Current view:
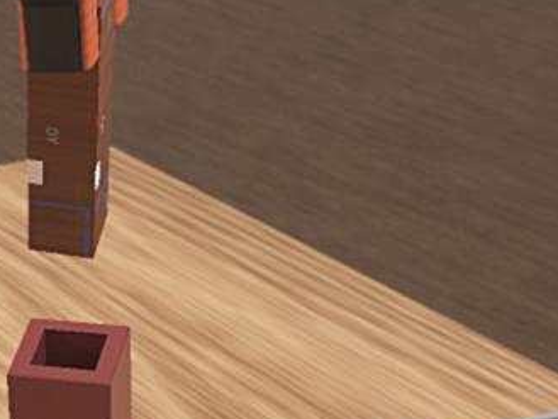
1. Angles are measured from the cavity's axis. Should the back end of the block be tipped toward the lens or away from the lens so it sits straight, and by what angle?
Away from the lens, 13°
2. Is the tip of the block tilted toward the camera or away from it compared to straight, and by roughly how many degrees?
Away from the camera, 13°
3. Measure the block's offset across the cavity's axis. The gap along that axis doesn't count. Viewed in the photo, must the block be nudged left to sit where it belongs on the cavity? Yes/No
Yes
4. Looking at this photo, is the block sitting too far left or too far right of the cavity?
It's sitting too far right.
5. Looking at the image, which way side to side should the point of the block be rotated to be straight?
Right
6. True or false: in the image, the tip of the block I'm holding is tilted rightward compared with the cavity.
False
